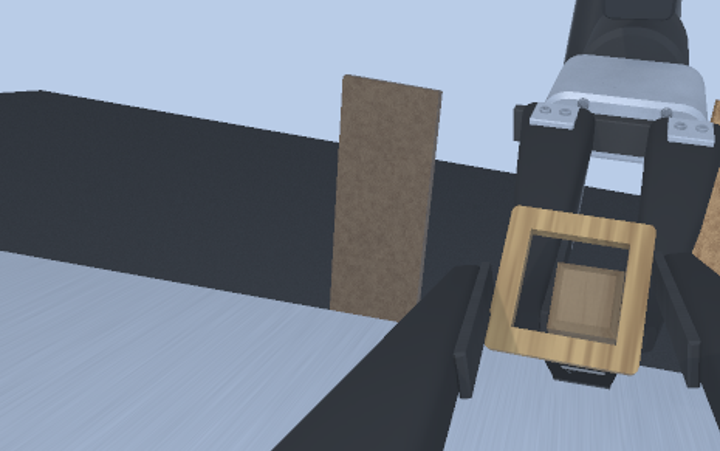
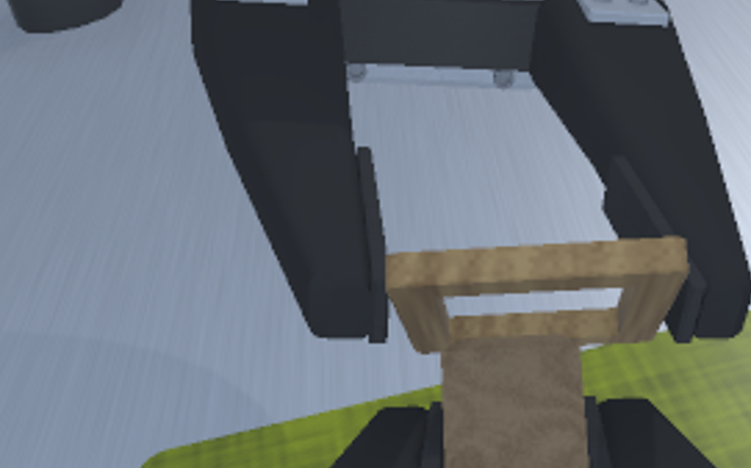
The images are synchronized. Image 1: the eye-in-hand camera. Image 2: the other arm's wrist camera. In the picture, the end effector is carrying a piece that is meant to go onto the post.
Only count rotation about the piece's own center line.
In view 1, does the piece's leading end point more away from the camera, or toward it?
away
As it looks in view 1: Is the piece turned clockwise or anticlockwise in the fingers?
clockwise
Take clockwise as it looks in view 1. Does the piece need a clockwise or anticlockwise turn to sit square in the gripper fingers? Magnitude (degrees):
12.9 degrees anticlockwise
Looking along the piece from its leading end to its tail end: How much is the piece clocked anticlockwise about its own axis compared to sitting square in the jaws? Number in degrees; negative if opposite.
12.9
